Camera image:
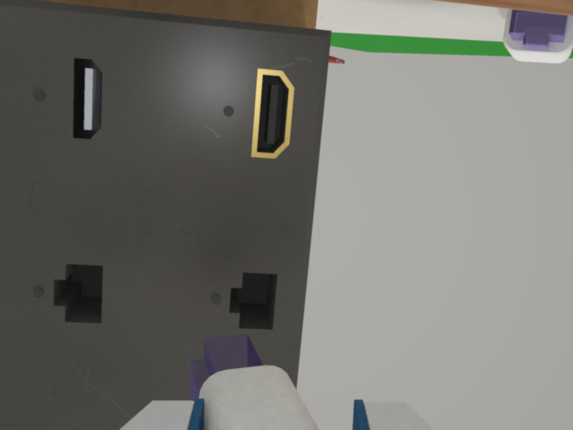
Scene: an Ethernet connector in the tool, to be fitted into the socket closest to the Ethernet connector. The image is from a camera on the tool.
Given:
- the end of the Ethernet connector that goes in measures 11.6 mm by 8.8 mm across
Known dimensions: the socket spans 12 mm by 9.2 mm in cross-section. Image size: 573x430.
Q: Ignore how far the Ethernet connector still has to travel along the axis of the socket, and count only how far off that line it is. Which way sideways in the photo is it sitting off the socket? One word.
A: left

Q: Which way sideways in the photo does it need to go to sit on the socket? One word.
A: right

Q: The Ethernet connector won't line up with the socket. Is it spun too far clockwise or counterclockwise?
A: It's spun 4° too far counterclockwise.

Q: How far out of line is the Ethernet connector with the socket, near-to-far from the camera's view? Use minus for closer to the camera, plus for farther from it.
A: -1.4 mm

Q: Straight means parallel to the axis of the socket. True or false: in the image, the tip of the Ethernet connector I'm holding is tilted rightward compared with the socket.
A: False

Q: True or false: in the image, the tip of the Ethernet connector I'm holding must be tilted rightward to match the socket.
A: True
